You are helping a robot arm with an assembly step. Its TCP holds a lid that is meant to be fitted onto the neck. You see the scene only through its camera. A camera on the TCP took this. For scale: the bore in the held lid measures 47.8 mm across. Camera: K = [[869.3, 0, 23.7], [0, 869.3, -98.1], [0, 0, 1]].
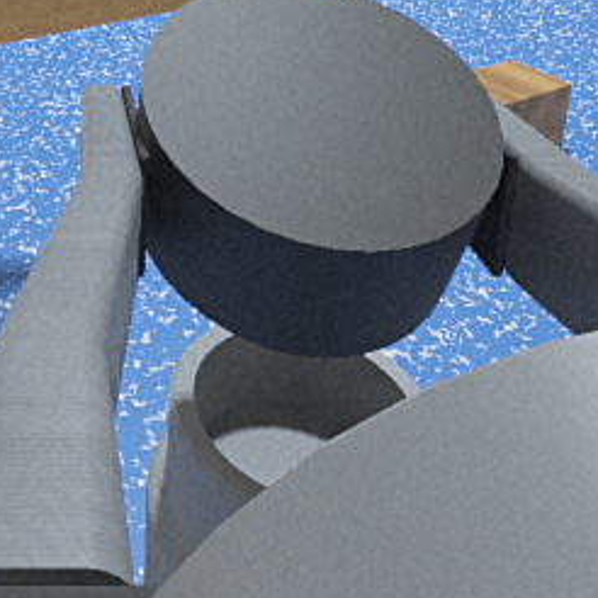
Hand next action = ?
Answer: Swing the lid's top 7° to the left and 20° further from the camera, pivoting on its bottom. Move the lid 5 mm to the right and 3 mm further from the camera. Then slide it straight on.
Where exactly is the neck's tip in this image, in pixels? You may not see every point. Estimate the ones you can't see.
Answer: (303,405)
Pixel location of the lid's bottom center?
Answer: (285,203)
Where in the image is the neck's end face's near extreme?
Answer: (297,517)
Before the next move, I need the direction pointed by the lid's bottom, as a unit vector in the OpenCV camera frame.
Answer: [0.01, 0.81, 0.58]
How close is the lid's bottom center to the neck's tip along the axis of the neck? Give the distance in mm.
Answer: 41 mm
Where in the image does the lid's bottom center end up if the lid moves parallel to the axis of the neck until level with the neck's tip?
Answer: (270,410)
